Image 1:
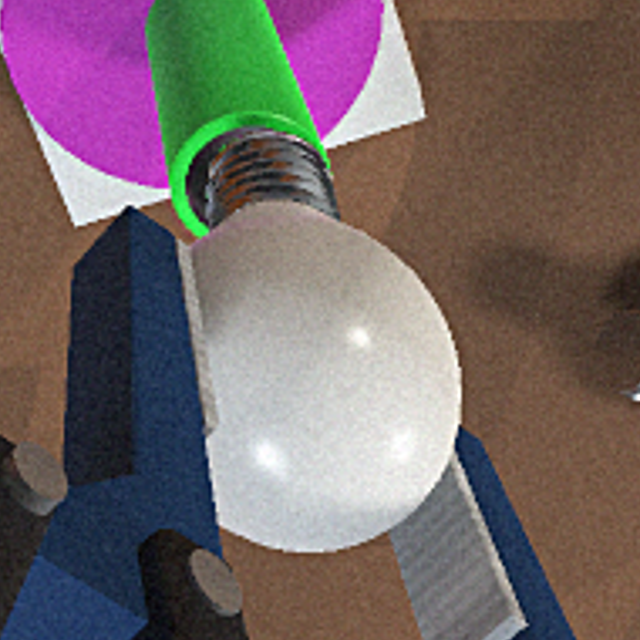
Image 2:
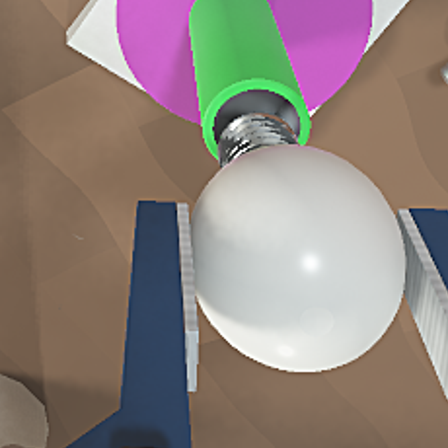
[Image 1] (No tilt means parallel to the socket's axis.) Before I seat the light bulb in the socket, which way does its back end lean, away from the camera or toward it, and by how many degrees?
Away from the camera, by 2.5 degrees.
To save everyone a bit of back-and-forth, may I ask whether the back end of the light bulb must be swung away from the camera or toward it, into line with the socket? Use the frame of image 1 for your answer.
Toward
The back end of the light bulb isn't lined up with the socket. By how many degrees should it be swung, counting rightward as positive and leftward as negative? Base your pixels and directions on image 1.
+5.6°
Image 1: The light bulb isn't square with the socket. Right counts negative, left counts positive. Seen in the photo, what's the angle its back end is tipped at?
5.6°
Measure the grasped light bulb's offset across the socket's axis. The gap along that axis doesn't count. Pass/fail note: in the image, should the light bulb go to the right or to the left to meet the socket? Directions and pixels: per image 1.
To the left
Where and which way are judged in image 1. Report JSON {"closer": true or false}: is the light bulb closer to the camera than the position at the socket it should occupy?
{"closer": true}
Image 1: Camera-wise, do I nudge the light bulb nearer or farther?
farther
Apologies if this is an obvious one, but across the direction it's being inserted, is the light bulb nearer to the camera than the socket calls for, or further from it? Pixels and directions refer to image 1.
nearer
